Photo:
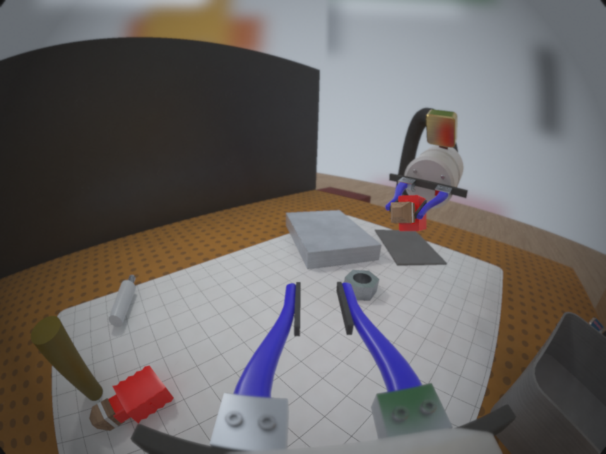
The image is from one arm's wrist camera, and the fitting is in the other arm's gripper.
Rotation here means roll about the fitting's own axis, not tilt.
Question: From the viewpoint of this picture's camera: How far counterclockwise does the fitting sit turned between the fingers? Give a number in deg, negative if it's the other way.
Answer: 15
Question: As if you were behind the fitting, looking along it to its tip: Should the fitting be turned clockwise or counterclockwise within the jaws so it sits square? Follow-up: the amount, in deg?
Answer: 15 degrees counterclockwise
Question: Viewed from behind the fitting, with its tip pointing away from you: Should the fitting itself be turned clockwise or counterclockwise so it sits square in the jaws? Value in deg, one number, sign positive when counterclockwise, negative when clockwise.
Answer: 15
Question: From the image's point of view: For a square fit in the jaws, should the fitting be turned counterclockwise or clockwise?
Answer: clockwise
